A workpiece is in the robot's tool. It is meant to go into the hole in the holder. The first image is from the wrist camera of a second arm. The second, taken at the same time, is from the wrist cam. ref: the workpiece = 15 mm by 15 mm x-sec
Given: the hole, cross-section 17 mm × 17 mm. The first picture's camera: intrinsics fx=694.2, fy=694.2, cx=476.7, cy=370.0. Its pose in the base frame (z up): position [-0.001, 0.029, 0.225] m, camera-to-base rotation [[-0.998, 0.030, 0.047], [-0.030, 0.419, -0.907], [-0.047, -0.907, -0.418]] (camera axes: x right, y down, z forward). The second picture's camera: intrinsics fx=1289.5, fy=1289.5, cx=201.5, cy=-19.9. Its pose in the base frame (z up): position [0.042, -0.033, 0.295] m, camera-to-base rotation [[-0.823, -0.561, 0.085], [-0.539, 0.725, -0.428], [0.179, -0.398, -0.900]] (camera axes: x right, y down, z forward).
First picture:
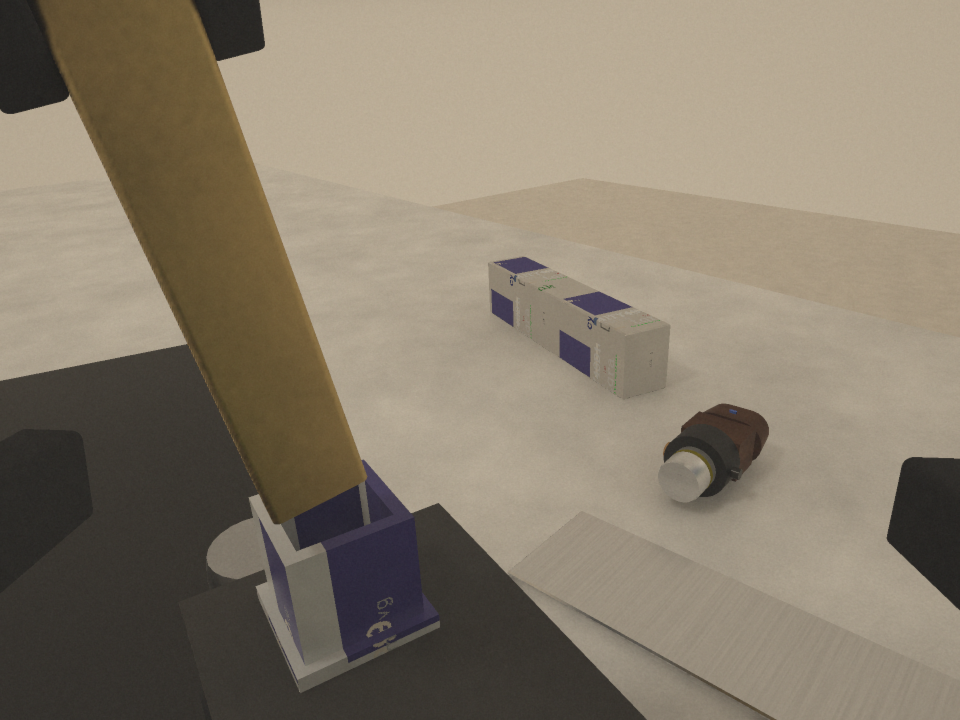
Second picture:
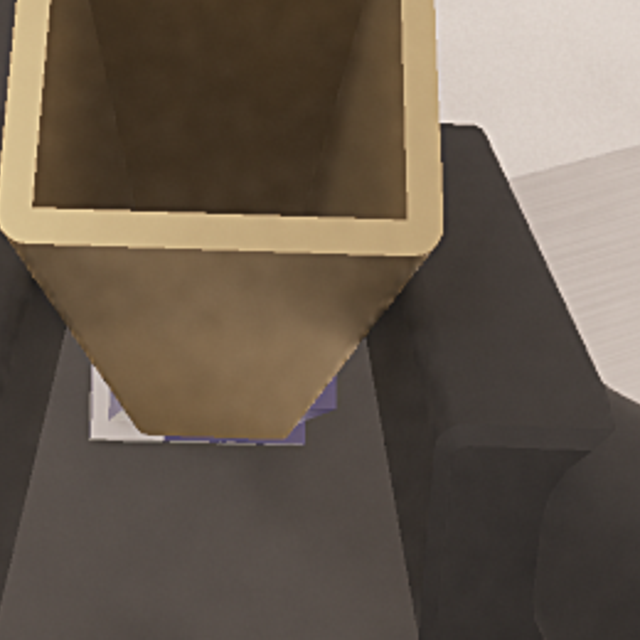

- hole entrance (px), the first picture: (328, 506)
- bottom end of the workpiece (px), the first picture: (308, 477)
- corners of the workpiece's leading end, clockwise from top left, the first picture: (250, 476), (336, 435), (369, 478), (274, 527)
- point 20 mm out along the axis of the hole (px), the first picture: (312, 405)
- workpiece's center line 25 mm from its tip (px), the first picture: (249, 338)
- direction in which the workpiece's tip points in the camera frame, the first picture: [0.20, 0.84, 0.50]
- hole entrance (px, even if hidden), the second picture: (235, 299)
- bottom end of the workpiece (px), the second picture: (215, 356)
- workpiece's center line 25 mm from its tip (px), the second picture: (216, 316)
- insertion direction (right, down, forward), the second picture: [-0.18, 0.40, 0.90]
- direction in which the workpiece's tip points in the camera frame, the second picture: [0.01, 0.40, 0.92]
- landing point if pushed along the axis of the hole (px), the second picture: (193, 371)
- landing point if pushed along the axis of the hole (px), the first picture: (318, 539)

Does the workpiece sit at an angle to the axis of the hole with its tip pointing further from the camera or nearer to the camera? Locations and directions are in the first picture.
further

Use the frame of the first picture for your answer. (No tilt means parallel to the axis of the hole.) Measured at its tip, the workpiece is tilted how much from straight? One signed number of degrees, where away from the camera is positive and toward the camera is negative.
+3°

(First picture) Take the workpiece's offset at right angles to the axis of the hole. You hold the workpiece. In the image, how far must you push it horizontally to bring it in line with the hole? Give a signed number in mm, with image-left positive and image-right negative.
-2 mm

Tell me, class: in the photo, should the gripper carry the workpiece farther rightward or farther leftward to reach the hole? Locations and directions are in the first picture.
It should carry it farther rightward.

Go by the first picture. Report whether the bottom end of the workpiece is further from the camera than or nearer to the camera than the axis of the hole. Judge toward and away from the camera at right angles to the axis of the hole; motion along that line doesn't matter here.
nearer

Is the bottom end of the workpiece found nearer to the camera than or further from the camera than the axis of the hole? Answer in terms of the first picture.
nearer

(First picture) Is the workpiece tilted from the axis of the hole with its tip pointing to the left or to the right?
right

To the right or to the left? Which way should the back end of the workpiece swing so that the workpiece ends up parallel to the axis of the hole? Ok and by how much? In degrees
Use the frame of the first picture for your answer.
10 degrees right

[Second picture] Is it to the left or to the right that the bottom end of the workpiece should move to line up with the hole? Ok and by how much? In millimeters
5 mm right

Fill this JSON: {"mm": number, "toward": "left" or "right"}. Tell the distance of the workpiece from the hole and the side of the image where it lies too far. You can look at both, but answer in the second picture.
{"mm": 5, "toward": "left"}
